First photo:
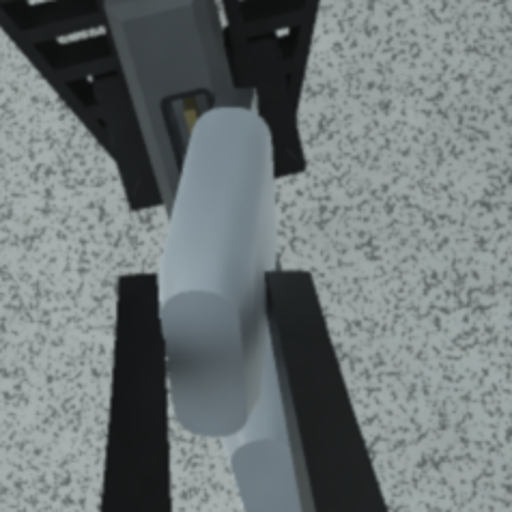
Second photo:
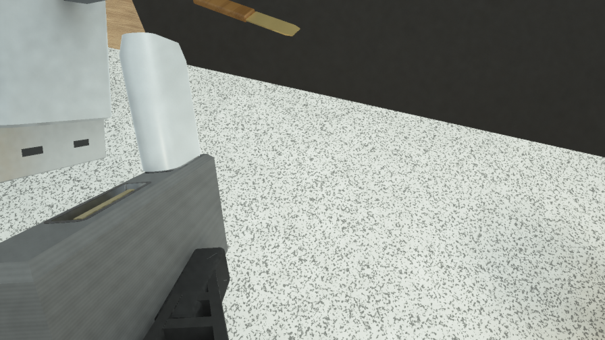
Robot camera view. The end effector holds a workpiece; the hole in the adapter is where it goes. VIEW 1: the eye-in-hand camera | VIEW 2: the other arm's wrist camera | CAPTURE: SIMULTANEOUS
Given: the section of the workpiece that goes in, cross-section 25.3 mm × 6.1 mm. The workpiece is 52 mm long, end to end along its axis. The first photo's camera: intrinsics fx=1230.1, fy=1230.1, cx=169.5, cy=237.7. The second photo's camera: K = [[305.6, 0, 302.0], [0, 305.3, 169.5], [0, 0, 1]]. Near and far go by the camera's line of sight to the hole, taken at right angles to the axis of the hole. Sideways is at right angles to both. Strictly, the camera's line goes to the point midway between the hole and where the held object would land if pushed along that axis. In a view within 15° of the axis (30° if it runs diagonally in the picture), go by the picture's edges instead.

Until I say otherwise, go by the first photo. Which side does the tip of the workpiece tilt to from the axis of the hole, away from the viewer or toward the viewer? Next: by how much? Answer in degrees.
1° toward

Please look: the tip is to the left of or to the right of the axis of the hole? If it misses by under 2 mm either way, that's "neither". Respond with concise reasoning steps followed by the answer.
Tip at (242, 155), hole at (203, 163)
Gap along the axis ≈ 9.7 mm
Pushed straight in, it lands at (238, 127)
Its miss has a component of 38.9 px to the right
Scale that way ≈ 5.86 px/mm
Offset = 38.9 / 5.86 = 6.6 mm
Answer: right

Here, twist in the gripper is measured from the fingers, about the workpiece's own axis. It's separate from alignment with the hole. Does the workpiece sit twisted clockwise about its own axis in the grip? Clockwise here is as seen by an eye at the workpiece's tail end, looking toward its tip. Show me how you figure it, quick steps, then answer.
Across its tip, its midline runs from (223, 156) to (261, 155)
Square in the fingers, that would run from (223, 154) to (261, 157)
So it's rolled about 5° anticlockwise
Answer: no

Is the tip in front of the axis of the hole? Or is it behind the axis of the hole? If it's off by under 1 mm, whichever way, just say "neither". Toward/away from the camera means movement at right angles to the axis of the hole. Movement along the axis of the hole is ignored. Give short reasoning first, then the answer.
The first photo: tip at (242, 155), hole at (203, 163)
The second photo: tip at (48, 167), hole at (107, 198)
Let g be the gap along the axis, d the offset away from the first photo's camera, and s the offset to the right in the first photo
s ≈ 6.6 mm
In the first photo it looks -0.6 mm out along the axis: 0.5 g + 0.87 d - 0.03 s = -0.6
In the second photo it looks 9.4 mm out along the axis: 0.97 g + 0.18 d + 0.16 s = 9.4
Solving: g = 9.7 mm, d = -6.1 mm
Answer: in front

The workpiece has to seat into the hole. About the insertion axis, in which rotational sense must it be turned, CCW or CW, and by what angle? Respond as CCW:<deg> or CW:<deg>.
CCW:8

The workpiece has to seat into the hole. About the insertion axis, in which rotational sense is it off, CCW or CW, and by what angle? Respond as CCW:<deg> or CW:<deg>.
CW:8

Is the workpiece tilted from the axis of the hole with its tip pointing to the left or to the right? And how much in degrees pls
10° right

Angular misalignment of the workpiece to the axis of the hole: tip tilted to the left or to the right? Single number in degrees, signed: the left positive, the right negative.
-10

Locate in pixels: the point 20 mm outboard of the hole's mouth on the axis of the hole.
(209, 225)

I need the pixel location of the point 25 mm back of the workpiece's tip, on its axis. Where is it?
(226, 245)

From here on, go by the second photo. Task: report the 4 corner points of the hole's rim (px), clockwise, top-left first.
(49, 221), (124, 184), (148, 182), (82, 219)

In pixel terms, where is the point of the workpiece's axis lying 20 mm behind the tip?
(38, 71)

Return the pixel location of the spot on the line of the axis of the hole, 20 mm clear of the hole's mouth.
(86, 114)

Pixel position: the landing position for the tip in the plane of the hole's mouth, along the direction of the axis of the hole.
(60, 208)
